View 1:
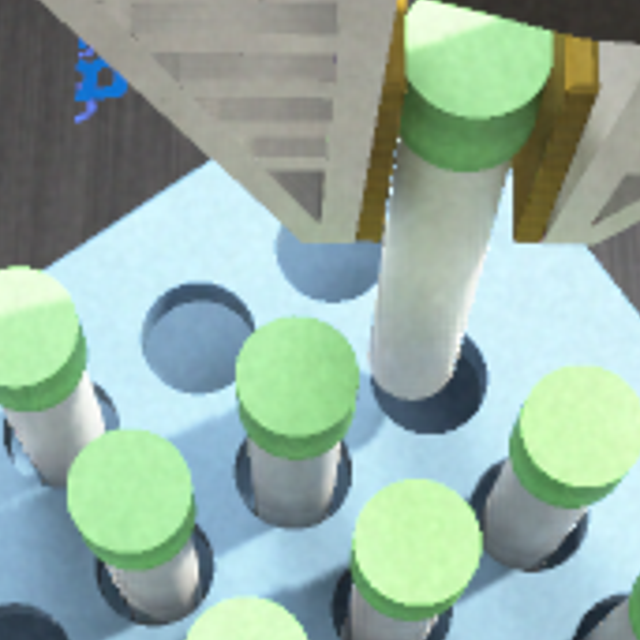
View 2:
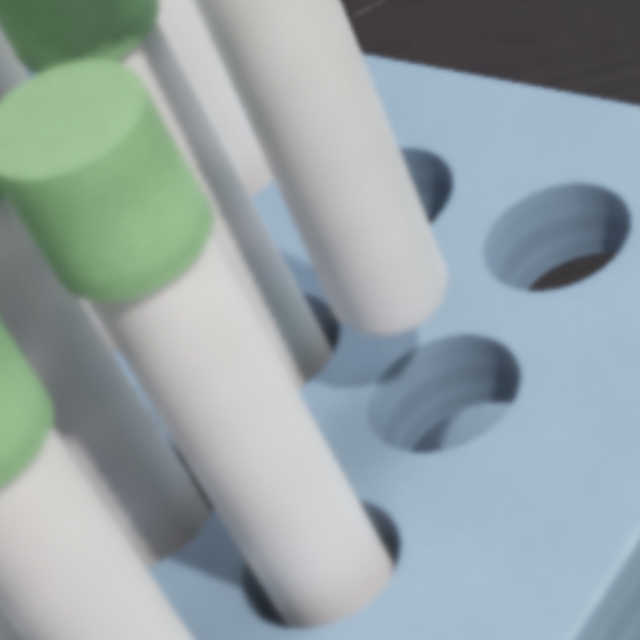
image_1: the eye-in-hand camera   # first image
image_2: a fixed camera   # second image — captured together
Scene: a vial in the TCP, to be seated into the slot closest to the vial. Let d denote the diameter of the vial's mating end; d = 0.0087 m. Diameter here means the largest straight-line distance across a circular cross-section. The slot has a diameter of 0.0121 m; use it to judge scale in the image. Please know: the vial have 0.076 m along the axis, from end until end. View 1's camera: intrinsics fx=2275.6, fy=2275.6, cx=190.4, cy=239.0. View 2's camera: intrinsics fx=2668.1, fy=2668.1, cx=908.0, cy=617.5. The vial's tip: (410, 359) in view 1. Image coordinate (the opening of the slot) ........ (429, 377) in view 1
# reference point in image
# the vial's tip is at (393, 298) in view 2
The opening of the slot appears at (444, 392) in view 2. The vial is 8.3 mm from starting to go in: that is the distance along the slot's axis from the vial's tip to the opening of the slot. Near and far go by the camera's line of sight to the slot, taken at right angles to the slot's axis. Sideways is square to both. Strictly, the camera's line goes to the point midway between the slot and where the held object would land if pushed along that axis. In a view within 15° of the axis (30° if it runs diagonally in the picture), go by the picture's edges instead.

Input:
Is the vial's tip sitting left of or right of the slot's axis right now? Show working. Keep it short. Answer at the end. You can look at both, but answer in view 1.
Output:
Tip at (410, 359), slot at (429, 377)
Gap along the axis ≈ 8.3 mm
Pushed straight in, it lands at (406, 379)
Its miss has a component of 23.1 px left
Scale that way ≈ 9.73 px/mm
Offset = 23.1 / 9.73 = 2.4 mm
=> Left

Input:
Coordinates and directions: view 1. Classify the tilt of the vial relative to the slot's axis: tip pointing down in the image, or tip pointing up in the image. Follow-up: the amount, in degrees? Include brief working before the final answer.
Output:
Tip at (410, 359)
50 mm back along its center line: (447, 182)
If it were straight, that would be at (447, 209)
The difference has a component of 26.4 px up in the image
At about 12.12 px/mm, that's 26.4 / 12.12 = 2.2 mm
Its rear end leans asin(2.2 / 50) = 3° that way, so its tip points down in the image
=> Down, 3°

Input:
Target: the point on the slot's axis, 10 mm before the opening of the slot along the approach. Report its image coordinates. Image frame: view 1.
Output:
(435, 354)

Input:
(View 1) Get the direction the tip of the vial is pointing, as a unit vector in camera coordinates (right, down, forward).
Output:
[0.03, 0.33, 0.94]

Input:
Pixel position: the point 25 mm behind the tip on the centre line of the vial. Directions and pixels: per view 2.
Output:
(278, 26)

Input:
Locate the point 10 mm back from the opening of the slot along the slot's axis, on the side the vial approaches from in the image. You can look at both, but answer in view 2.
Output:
(398, 299)

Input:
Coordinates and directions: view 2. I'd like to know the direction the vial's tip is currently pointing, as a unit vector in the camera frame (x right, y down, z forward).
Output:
[0.16, 0.63, 0.76]

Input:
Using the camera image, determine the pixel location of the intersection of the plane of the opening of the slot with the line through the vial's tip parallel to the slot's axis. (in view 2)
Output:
(430, 375)
